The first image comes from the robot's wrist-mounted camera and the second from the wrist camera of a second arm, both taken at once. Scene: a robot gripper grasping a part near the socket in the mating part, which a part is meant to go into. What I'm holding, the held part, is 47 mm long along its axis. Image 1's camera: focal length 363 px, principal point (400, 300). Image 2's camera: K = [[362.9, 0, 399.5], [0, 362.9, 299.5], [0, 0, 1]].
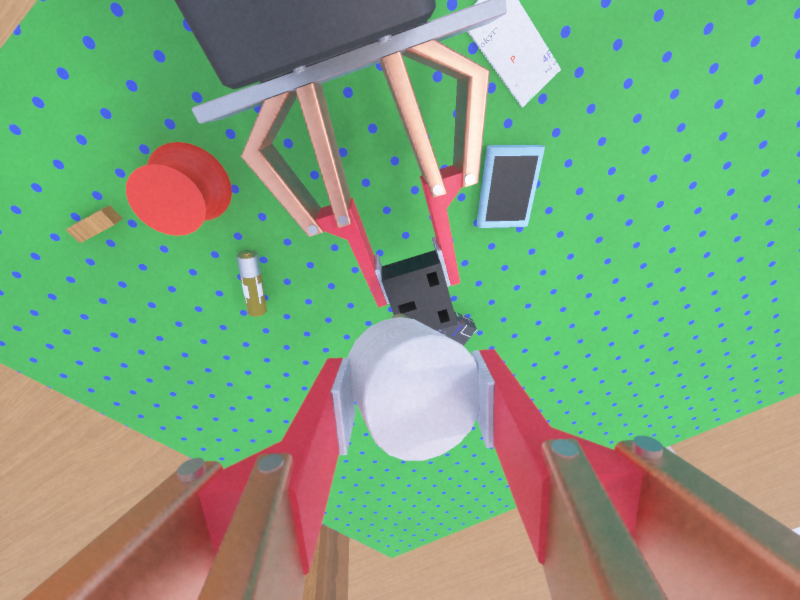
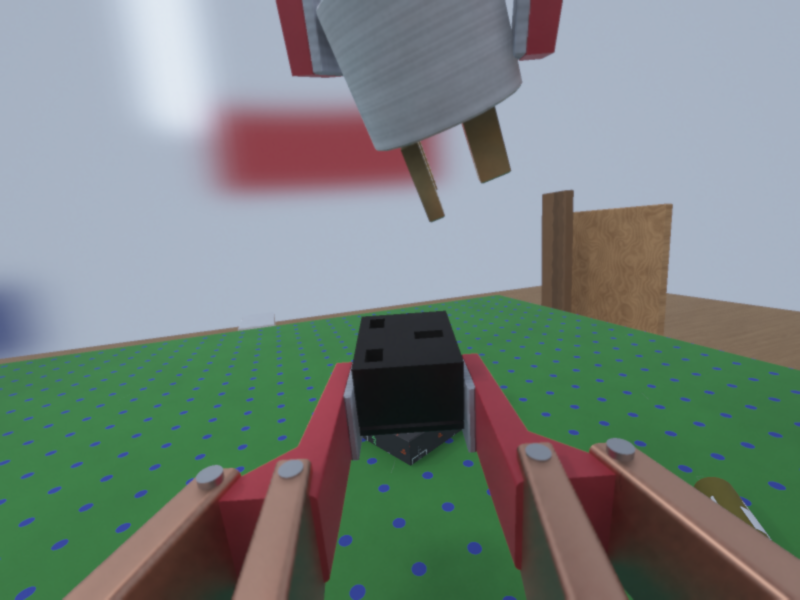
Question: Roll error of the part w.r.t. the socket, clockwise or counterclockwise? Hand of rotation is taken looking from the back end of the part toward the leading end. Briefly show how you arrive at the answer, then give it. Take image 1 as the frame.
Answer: Across its leading end, its midline runs from (356, 364) to (408, 344)
Matched to the socket, that would run from (357, 366) to (408, 342)
So it's rolled about 4° clockwise
So: Clockwise
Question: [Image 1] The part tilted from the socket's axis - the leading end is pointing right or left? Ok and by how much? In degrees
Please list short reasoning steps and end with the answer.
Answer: Leading end at (383, 354)
30 mm back along its center line: (407, 379)
If it were straight, that would be at (383, 403)
The difference has a component of 26.5 px right
At about 3.02 px/mm, that's 26.5 / 3.02 = 8.8 mm
Its back end leans asin(8.8 / 30) = 17° that way, so its leading end points left
So: Left, 17°
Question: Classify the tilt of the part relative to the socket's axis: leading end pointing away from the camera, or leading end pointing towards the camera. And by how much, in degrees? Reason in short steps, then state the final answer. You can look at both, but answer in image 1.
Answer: Leading end at (383, 354)
30 mm back along its center line: (407, 379)
If it were straight, that would be at (383, 403)
The difference has a component of 17.6 px towards the camera
At about 2.43 px/mm, that's 17.6 / 2.43 = 7.2 mm
Its back end leans asin(7.2 / 30) = 14° that way, so its leading end points away from the camera
So: Away, 14°
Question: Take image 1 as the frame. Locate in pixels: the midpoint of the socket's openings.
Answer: (420, 303)
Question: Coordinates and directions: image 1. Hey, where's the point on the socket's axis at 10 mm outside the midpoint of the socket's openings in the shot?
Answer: (422, 312)
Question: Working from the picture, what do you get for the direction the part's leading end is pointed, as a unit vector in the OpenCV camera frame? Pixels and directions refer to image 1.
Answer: [-0.30, -0.13, 0.94]
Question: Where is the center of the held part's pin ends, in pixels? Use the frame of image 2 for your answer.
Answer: (467, 188)
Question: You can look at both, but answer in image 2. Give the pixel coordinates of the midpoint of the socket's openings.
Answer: (405, 335)
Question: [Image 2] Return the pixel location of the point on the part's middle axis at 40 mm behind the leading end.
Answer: (410, 12)
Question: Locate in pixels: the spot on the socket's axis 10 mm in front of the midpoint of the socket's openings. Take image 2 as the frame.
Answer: (403, 307)
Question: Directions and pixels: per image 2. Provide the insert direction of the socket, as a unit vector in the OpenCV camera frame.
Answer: [0.07, 0.93, 0.36]
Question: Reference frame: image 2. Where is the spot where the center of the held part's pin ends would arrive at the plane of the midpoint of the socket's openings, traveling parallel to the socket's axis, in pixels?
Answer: (467, 337)
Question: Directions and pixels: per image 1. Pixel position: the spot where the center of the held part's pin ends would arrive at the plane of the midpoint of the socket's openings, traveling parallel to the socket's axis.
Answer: (383, 307)
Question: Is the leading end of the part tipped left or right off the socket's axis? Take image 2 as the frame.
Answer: Right
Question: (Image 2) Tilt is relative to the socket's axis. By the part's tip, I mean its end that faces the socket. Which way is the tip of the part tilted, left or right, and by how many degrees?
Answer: Right, 18 degrees
